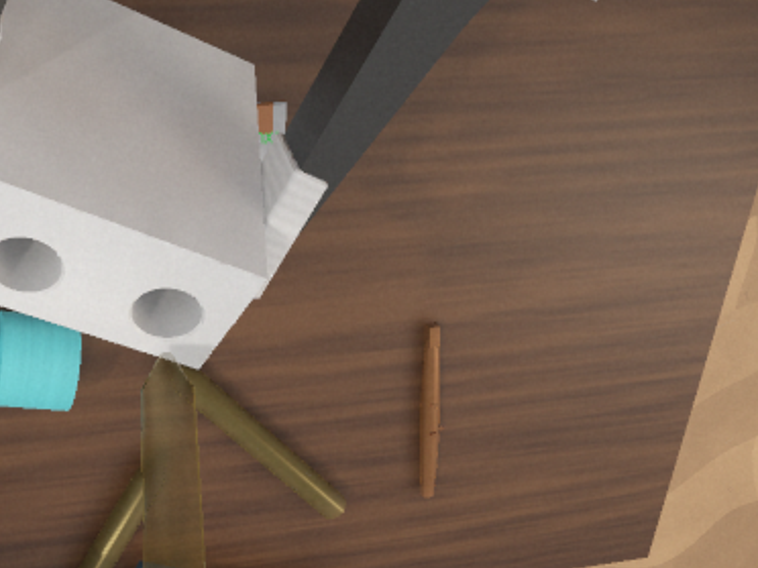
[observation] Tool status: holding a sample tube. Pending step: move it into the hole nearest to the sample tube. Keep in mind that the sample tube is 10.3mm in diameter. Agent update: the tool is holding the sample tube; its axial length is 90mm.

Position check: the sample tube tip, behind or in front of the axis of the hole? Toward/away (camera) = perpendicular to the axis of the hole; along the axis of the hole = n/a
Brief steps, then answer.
Tip at [166, 356], hole at [166, 315]
Gap along the axis ≈ 3.6 mm
Pushed straight in, it lands at [166, 342]
Its miss has a component of 27.0 px away from the viewer
Scale that way ≈ 3.53 px/mm
Offset = 27.0 / 3.53 = 7.6 mm
Final answer: Behind
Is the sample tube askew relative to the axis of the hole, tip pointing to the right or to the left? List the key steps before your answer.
Tip at [166, 356]
30 mm back along its center line: [171, 482]
If it were straight, that would be at [164, 483]
The difference has a component of 7.3 px to the right
At about 5.63 px/mm, that's 7.3 / 5.63 = 1.3 mm
Its rear end leans asin(1.3 / 30) = 2° that way, so its tip points to the left
Final answer: Left
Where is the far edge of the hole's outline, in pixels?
[166, 339]
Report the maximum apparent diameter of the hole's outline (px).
71 px
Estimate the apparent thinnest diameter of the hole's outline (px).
49 px
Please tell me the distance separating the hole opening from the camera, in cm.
19.8 cm
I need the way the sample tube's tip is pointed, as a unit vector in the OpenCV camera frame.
[-0.04, -0.81, 0.59]
